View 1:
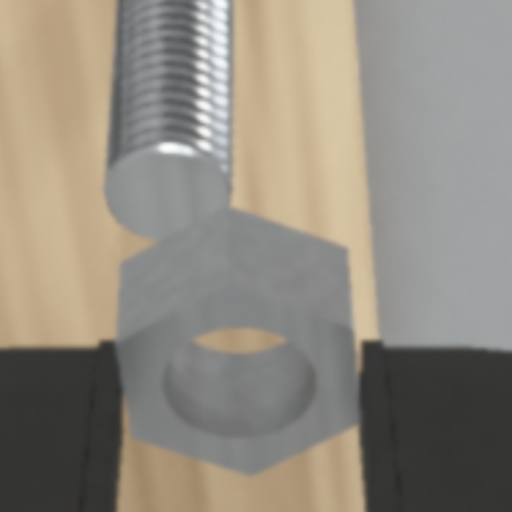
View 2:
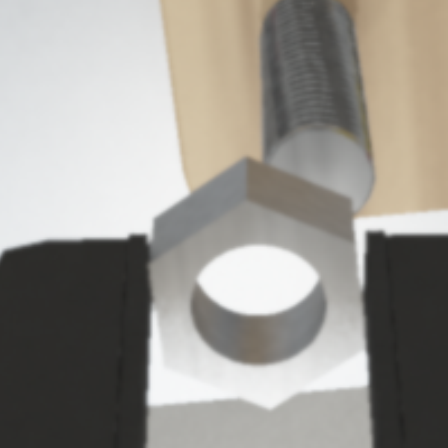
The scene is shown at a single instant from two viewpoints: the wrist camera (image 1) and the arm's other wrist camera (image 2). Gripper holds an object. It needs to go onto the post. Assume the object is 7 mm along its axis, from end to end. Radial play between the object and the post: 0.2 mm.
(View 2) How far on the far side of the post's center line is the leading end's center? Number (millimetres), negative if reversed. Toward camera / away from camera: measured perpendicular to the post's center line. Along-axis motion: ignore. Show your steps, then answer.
View 2: leading end at (257, 257), post at (319, 178)
View 1: leading end at (239, 299), post at (168, 196)
Let g be the gap along the axis, d the offset away from view 2's camera, and s the offset to the right in view 2
s ≈ -4.4 mm
In view 2 it looks 4.7 mm out along the axis: 0.42 g + 0.91 d + 0.03 s = 4.7
In view 1 it looks 5.7 mm out along the axis: 0.65 g - 0.76 d + 0.06 s = 5.7
Solving: g = 10.0 mm, d = 0.7 mm
=> 0.7

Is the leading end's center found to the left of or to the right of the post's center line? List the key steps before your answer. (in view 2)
Leading end at (257, 257), post at (319, 178)
Gap along the axis ≈ 10.0 mm
Pushed straight on, it lands at (256, 191)
Its miss has a component of 62.9 px left
Scale that way ≈ 14.44 px/mm
Offset = 62.9 / 14.44 = 4.4 mm
=> Left

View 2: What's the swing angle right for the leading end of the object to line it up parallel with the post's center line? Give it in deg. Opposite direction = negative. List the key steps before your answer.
Leading end at (257, 257)
10 mm back along its center line: (258, 332)
If it were straight, that would be at (258, 332)
The difference has a component of 0.0 px right
At about 16.53 px/mm, that's 0.0 / 16.53 = 0.0 mm
Its tail end leans asin(0.0 / 10) = 0° that way
=> 0

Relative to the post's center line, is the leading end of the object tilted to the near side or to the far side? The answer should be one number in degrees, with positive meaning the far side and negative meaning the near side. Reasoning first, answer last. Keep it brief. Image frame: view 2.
Leading end at (257, 257)
10 mm back along its center line: (258, 332)
If it were straight, that would be at (258, 332)
The difference has a component of 0.0 px to the far side
At about 14.39 px/mm, that's 0.0 / 14.39 = 0.0 mm
Its tail end leans asin(0.0 / 10) = 0° that way
=> 0
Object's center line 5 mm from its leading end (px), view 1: (239, 361)
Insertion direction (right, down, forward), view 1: [0.00, -0.63, 0.78]
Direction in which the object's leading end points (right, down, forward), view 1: [0.00, -0.63, 0.78]
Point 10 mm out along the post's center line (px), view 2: (324, 244)
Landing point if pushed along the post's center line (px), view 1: (239, 185)
